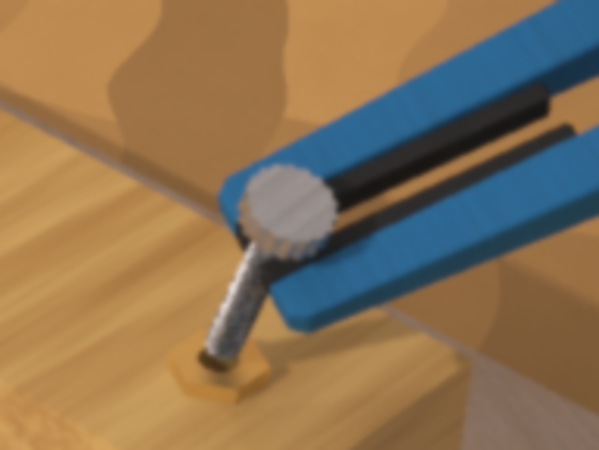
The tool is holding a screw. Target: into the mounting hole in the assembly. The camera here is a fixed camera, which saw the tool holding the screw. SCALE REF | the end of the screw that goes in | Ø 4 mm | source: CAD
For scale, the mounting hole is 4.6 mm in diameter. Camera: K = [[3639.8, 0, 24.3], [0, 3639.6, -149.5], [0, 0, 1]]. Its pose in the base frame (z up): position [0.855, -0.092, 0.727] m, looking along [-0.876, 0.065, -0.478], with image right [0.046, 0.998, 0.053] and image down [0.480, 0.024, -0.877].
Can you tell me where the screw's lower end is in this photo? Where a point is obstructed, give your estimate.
(222, 345)
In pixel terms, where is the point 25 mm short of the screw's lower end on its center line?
(290, 206)
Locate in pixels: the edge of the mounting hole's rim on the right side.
(240, 361)
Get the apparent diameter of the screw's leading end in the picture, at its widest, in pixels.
37 px
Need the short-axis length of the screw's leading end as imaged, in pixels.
29 px
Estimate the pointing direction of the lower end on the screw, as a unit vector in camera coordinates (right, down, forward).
[-0.23, 0.65, 0.72]
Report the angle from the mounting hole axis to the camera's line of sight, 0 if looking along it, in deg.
54°
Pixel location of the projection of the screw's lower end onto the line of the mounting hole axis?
(220, 342)
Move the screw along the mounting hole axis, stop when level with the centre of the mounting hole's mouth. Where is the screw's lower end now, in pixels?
(221, 362)
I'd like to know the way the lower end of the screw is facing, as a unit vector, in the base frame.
[-0.33, -0.17, -0.93]
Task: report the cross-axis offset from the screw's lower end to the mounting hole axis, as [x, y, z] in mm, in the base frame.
[-0.5, -0.2, 0.0]
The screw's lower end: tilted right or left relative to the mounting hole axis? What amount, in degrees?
Left, 12°
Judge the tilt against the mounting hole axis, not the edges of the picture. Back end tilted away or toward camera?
toward
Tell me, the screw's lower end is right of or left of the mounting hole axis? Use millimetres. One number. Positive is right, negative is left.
0.3
